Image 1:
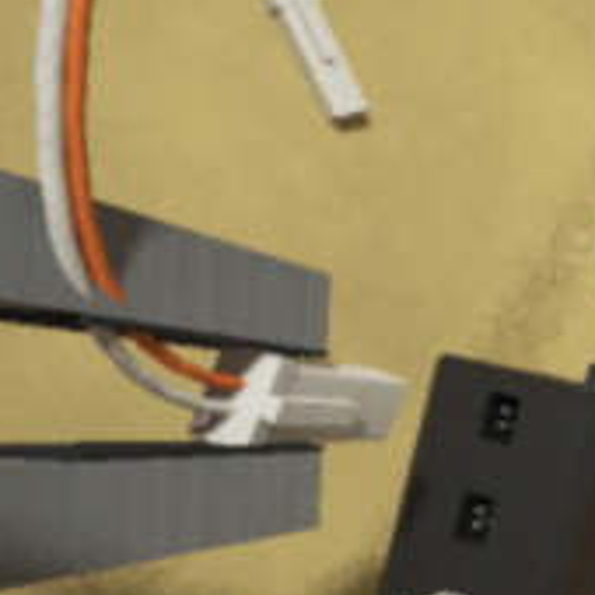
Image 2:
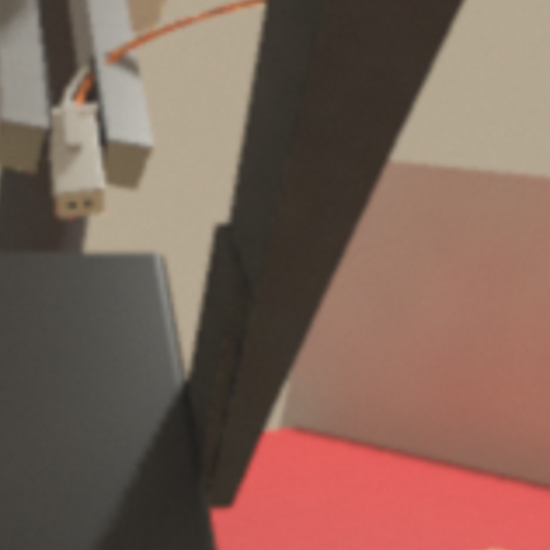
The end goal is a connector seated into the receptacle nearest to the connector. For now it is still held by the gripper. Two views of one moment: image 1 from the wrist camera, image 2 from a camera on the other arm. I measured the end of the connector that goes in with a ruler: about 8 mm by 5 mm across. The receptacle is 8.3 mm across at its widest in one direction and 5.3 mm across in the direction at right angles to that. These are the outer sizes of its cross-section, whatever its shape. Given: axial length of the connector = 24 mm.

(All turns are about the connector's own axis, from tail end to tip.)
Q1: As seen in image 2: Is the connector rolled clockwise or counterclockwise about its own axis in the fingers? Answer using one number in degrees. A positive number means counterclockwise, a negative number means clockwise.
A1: 19
